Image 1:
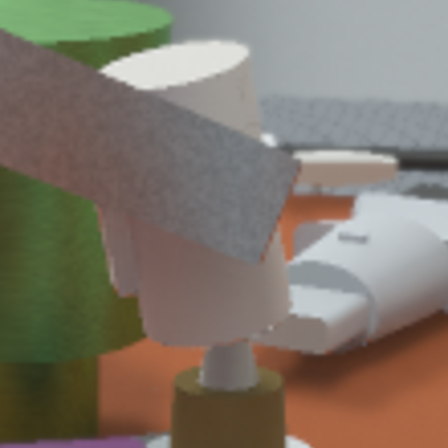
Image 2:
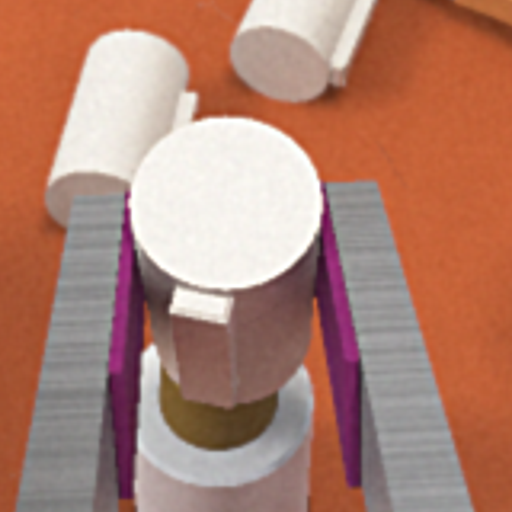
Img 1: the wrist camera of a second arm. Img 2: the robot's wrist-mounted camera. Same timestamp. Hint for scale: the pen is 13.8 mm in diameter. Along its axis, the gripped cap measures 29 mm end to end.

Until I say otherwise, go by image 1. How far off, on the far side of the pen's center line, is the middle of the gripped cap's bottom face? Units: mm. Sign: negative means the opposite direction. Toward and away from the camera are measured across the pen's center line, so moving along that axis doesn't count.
-2.5

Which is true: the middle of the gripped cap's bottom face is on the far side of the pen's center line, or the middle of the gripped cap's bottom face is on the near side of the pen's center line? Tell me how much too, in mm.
Near side, 2.5 mm

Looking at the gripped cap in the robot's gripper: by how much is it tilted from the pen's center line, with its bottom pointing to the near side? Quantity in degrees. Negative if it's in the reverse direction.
-5

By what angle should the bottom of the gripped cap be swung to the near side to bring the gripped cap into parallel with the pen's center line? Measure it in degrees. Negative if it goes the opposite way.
5

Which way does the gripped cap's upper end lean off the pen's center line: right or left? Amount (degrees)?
Left, 11°
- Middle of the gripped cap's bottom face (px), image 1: (218, 318)
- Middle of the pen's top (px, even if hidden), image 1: (229, 327)
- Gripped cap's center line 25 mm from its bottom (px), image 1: (177, 103)
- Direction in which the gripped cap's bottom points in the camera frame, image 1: [0.18, 0.91, 0.38]
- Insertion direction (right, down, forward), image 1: [-0.01, 0.95, 0.31]
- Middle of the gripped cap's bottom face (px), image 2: (232, 327)
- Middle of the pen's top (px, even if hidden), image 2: (215, 320)
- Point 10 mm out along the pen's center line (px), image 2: (213, 264)
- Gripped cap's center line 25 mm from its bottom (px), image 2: (226, 221)
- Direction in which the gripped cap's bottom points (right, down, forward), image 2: [0.02, 0.54, 0.84]
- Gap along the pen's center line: 1.8 mm
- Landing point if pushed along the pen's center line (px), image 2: (232, 337)
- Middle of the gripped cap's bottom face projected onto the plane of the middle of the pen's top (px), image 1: (218, 334)

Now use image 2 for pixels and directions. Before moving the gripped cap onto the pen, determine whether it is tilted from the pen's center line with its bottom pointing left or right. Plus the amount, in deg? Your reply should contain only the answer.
Right, 1°
